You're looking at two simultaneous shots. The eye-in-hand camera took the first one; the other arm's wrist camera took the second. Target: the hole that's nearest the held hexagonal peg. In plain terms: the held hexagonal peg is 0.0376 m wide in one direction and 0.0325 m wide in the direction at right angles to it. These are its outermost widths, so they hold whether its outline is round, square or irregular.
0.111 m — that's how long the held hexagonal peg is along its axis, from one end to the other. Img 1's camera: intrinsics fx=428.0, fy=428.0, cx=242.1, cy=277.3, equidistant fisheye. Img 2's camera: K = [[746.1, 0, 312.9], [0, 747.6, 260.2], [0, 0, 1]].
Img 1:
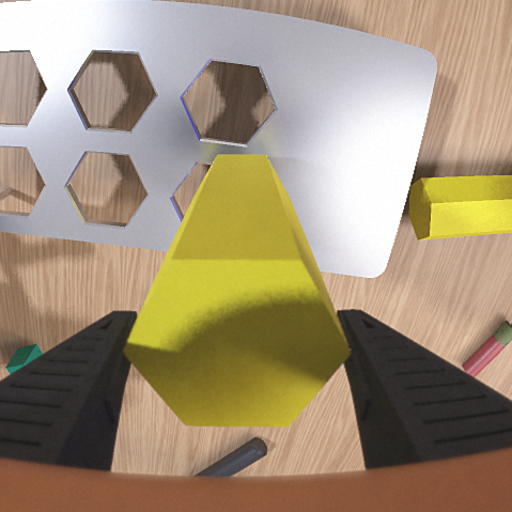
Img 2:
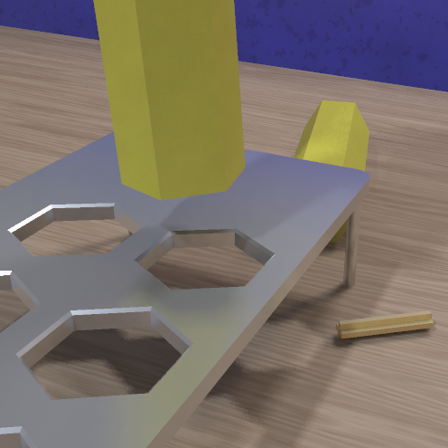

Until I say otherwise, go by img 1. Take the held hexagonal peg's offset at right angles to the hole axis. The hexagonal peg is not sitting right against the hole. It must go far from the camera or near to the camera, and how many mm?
Far from the camera, by 11.4 mm.
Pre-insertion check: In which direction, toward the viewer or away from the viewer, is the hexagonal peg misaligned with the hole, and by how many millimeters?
Toward the viewer, 11.4 mm
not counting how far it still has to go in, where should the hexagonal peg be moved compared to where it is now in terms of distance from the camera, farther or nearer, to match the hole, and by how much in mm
farther, 11.4 mm
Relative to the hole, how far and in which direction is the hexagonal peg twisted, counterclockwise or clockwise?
It's twisted 8° counterclockwise.
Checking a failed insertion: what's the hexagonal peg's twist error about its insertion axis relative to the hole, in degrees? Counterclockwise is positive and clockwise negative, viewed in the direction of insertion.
8°
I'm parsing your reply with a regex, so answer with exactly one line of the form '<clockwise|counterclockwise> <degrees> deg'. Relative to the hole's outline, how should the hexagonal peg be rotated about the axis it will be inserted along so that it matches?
clockwise 8 deg
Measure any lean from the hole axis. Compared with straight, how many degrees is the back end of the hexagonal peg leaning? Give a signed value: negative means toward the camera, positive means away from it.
-3°
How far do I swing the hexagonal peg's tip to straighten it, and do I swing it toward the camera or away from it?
3°, toward the camera
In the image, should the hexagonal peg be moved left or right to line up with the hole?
Left
